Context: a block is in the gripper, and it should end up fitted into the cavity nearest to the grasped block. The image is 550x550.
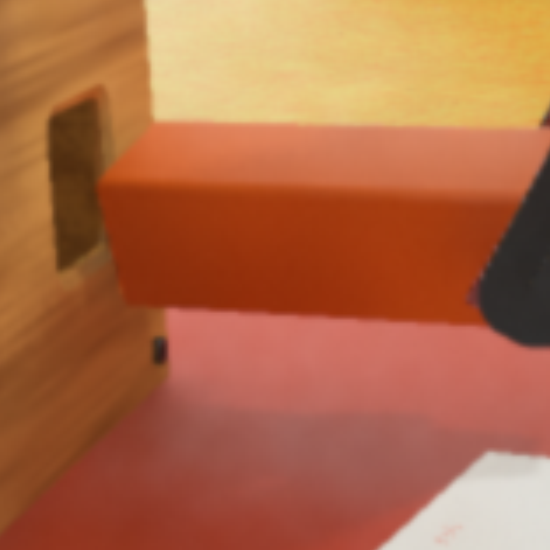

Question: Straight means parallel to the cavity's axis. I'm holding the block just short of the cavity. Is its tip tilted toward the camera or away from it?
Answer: Away from the camera.

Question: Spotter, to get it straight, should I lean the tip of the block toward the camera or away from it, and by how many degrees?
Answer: Toward the camera, 9°

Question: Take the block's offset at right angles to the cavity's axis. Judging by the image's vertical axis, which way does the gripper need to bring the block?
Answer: Up

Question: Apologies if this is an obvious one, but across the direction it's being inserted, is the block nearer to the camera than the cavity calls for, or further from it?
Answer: further

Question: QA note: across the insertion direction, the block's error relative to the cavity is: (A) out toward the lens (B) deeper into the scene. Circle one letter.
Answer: B

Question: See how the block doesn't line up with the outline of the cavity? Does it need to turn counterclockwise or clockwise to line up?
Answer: clockwise
